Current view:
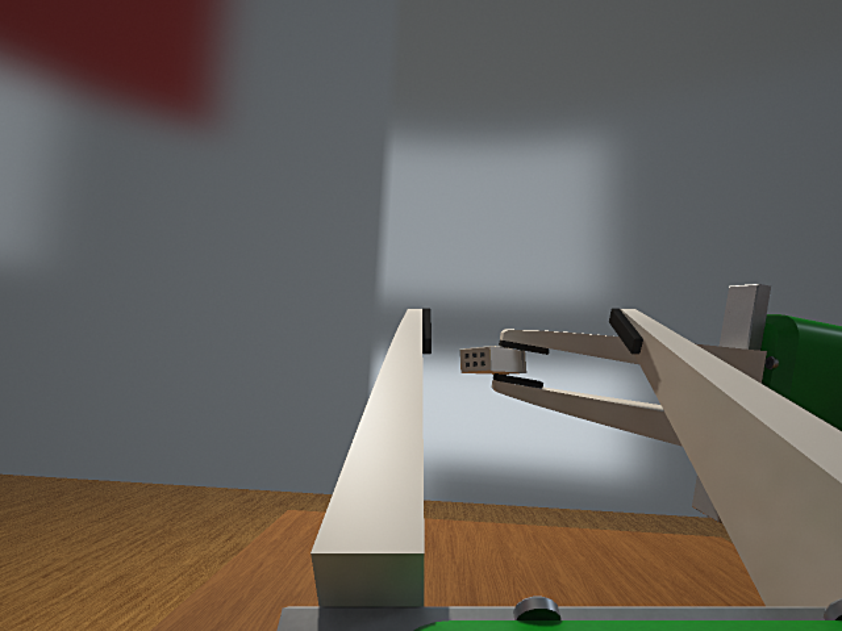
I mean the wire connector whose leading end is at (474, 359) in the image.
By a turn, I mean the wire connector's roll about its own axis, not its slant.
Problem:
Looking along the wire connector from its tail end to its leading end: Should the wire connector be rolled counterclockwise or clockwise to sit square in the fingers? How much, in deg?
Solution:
15 degrees counterclockwise

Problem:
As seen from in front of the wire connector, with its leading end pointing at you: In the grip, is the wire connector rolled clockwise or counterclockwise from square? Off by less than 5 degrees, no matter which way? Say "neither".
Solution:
counterclockwise
